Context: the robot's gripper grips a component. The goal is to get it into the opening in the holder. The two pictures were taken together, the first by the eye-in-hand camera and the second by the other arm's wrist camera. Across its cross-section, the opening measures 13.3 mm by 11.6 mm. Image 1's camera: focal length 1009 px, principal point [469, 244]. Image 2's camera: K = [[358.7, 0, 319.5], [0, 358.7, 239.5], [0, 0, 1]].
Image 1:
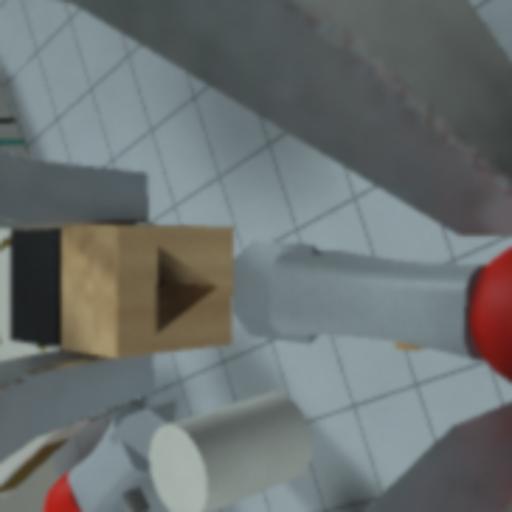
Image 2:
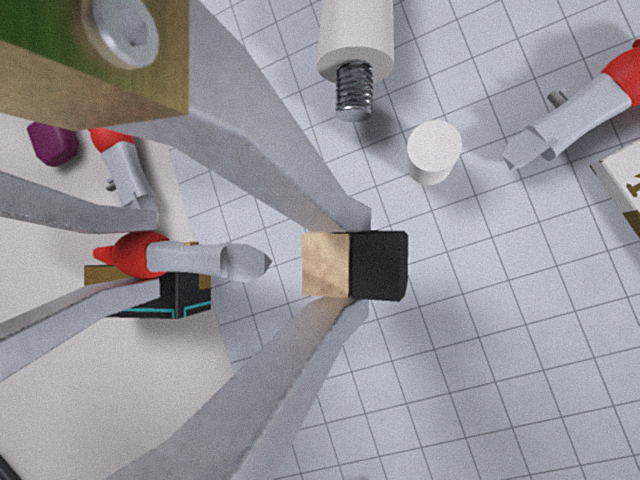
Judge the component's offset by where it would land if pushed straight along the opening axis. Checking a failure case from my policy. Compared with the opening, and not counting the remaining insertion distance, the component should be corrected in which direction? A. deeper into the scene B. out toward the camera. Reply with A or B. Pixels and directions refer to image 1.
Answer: A
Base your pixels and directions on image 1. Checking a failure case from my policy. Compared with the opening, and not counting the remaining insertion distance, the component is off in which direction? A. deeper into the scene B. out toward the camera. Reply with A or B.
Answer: B
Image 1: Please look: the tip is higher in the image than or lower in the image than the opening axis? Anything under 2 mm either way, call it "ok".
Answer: ok
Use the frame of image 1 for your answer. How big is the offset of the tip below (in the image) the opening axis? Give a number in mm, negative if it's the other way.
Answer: -1.4
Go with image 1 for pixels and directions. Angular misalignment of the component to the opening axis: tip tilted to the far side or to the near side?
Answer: near side
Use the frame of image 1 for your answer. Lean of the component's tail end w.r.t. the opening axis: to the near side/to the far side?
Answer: far side
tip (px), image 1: [245, 284]
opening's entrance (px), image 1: [178, 288]
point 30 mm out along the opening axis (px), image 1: [318, 301]
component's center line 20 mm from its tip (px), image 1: [351, 295]
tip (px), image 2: [267, 262]
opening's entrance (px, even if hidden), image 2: [312, 259]
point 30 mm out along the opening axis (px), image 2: [231, 256]
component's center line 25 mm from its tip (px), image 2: [205, 258]
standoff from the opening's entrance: 15.9 mm
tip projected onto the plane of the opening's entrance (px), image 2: [311, 264]
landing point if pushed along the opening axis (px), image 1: [174, 279]
